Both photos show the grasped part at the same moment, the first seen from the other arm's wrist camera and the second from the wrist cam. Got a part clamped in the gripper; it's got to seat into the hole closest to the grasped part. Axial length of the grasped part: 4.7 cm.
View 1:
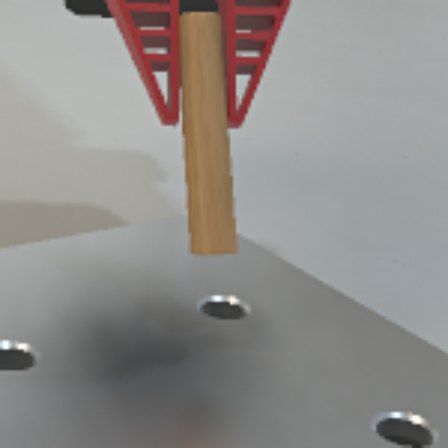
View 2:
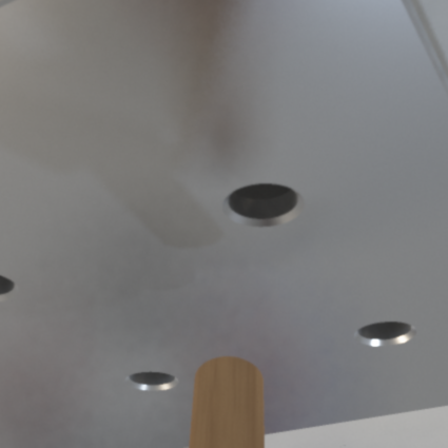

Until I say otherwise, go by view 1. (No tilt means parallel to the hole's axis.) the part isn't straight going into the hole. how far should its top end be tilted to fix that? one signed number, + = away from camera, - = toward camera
-21°
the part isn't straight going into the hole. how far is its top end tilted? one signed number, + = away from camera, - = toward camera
+21°
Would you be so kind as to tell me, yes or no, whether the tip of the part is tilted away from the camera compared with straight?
No
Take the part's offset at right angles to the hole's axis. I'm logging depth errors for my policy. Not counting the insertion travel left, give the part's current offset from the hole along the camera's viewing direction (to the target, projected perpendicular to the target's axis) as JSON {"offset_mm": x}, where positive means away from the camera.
{"offset_mm": -15.7}
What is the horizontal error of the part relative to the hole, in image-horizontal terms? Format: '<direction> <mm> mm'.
left 2.3 mm
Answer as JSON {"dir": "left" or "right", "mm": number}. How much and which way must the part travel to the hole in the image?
{"dir": "right", "mm": 2.3}
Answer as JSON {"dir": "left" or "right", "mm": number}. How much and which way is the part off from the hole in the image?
{"dir": "left", "mm": 2.3}
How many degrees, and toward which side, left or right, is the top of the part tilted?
6 degrees, left
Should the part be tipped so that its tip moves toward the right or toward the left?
Its tip should move toward the left.
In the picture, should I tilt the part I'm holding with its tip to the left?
Yes
